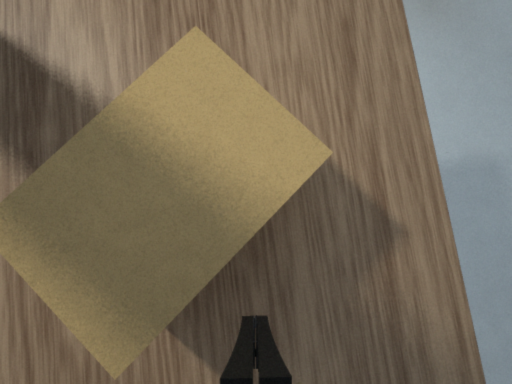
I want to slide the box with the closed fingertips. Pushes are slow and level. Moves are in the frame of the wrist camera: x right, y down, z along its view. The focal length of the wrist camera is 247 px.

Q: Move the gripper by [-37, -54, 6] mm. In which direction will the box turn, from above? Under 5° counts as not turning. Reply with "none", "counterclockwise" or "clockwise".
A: none
